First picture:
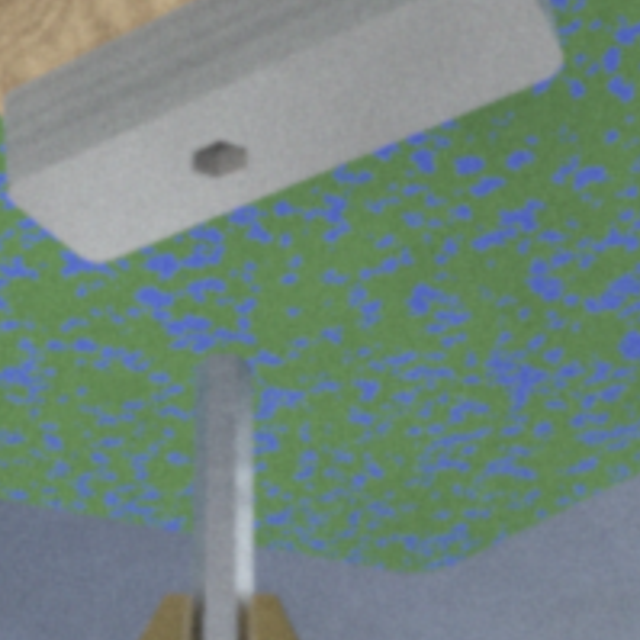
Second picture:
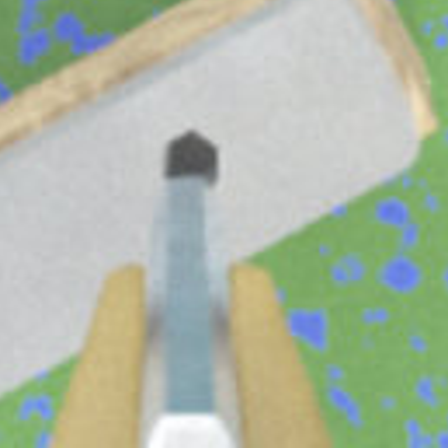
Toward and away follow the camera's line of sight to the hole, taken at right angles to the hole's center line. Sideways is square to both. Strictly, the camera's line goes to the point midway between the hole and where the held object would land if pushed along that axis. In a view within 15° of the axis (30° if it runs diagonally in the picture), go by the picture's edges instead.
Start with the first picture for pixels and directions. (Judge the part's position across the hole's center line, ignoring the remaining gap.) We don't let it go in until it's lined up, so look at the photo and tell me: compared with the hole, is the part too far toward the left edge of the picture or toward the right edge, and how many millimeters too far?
Toward the left edge, 2.3 mm

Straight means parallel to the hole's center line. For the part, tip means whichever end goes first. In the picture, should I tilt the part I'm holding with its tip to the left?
Yes

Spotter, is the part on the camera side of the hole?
No
